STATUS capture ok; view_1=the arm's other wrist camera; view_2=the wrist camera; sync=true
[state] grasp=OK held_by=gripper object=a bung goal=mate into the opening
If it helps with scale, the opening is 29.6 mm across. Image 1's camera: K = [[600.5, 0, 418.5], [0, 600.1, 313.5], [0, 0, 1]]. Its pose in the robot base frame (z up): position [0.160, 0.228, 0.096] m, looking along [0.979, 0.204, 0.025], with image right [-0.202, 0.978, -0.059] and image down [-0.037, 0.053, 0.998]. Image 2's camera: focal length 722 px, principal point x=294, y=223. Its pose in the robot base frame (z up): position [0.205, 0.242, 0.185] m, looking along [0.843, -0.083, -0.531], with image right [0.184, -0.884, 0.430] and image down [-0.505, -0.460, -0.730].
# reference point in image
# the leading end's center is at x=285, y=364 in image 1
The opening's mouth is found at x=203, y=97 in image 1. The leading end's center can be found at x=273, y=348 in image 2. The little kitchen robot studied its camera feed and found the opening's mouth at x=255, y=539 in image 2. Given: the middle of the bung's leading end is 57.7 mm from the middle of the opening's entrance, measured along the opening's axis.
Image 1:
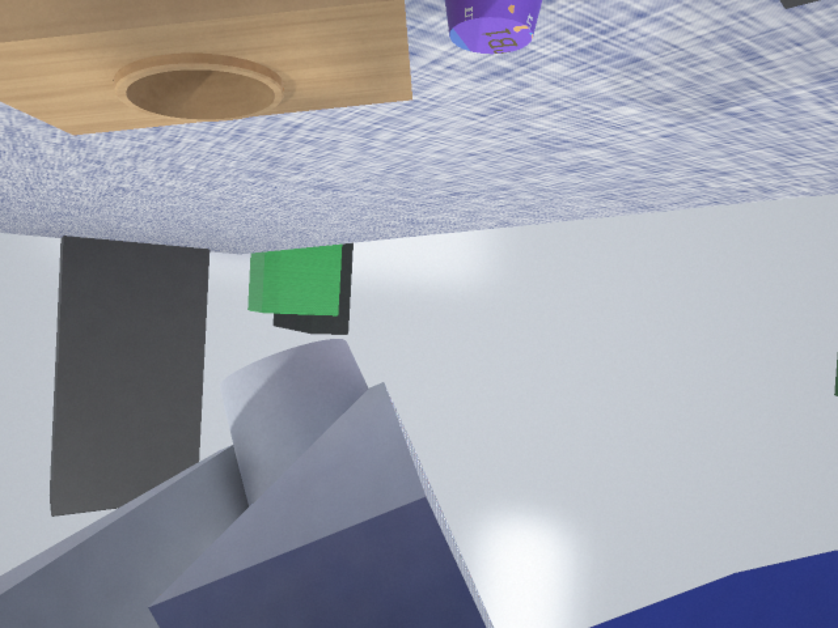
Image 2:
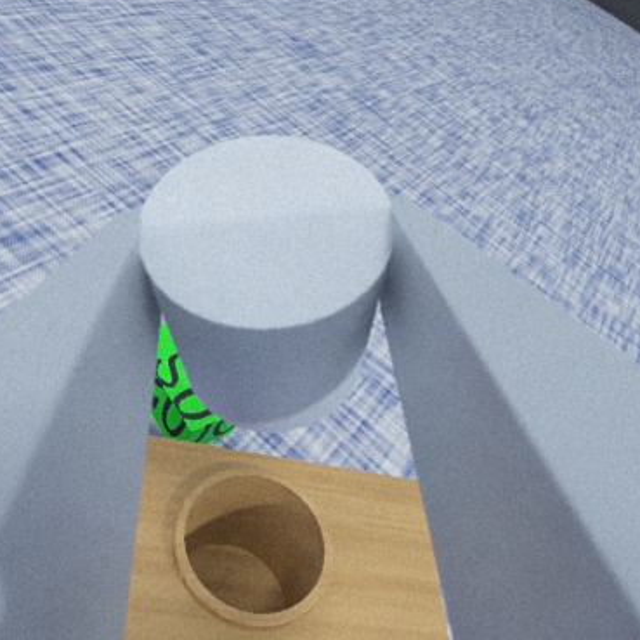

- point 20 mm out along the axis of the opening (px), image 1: x=213, y=192
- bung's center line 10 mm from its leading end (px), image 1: x=301, y=410
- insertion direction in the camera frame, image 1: [-0.10, -0.99, -0.02]
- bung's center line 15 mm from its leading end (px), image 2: x=270, y=290
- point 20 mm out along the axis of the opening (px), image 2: x=282, y=483
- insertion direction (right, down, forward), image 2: [-0.28, 0.77, 0.57]
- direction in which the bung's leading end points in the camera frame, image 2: [0.00, 0.66, 0.75]
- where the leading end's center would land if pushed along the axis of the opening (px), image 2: x=195, y=546
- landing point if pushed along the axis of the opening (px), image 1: x=256, y=85
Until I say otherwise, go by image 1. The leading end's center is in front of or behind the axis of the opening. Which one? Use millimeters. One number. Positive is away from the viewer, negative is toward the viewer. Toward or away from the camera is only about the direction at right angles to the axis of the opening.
-6.8
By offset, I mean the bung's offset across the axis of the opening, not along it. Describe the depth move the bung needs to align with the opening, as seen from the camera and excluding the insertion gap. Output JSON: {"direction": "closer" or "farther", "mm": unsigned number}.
{"direction": "farther", "mm": 6.8}
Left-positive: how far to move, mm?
10.8 mm
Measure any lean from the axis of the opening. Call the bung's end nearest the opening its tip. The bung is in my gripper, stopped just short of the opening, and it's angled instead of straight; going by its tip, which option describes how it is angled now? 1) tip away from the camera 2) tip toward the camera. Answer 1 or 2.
1
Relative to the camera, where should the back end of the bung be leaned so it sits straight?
Away from the camera
